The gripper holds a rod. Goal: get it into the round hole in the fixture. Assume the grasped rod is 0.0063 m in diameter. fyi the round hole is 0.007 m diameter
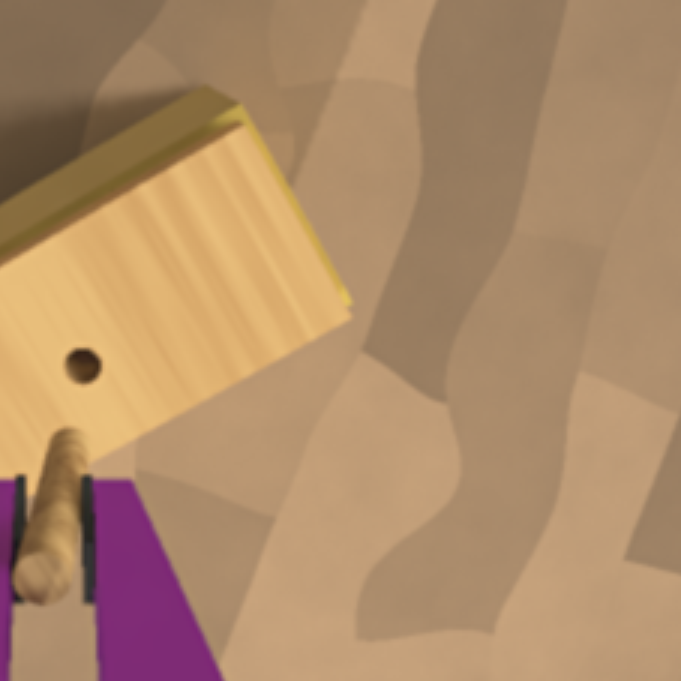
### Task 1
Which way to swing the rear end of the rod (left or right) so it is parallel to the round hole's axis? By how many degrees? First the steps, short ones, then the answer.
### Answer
Tip at (69, 447)
30 mm back along its center line: (53, 524)
If it were straight, that would be at (55, 529)
The difference has a component of 2.6 px left
At about 8.18 px/mm, that's 2.6 / 8.18 = 0.3 mm
Its rear end leans asin(0.3 / 30) = 1° that way, so its tip points right
Answer: 1 degree right
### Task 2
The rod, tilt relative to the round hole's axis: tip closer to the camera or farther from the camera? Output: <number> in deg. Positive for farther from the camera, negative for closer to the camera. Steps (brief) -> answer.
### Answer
If it were straight, the rod would be seen about 20° from end-on
It's seen about 18° from end-on
Its rear end leans 20 - 18 = 2° closer to the camera, so its tip points farther from the camera
Answer: 2
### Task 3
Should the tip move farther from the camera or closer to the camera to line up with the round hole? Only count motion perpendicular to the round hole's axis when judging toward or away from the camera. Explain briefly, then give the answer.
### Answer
Tip at (69, 447), round hole at (82, 366)
Gap along the axis ≈ 41.0 mm
Pushed straight in, it lands at (82, 371)
Its miss has a component of 5.5 px farther from the camera
Scale that way ≈ 5.37 px/mm
Offset = 5.5 / 5.37 = 1.0 mm
Answer: Closer
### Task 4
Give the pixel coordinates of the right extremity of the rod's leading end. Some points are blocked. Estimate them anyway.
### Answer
(91, 451)
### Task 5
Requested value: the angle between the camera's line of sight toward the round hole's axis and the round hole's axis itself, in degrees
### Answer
16
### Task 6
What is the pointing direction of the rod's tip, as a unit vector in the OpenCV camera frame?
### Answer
[0.08, -0.25, 0.96]
